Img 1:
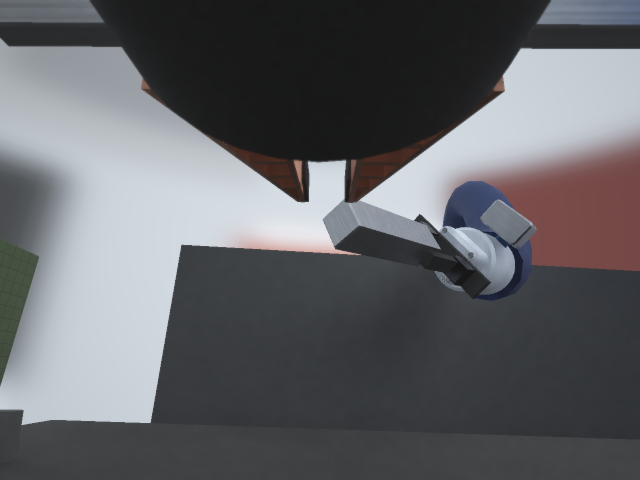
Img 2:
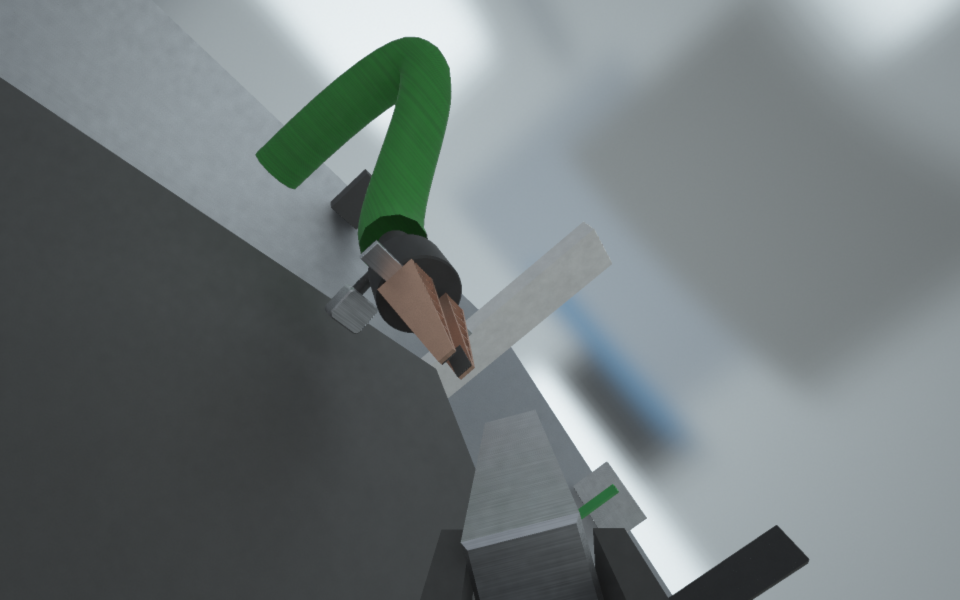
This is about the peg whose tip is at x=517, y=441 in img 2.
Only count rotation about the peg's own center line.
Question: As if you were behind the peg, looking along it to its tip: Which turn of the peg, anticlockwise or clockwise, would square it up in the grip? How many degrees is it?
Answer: 13° clockwise

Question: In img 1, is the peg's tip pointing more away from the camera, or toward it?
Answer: toward

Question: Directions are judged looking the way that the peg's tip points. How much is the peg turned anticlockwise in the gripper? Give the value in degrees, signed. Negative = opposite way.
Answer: 13

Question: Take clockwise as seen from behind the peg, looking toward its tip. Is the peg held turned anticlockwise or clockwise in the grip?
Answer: anticlockwise
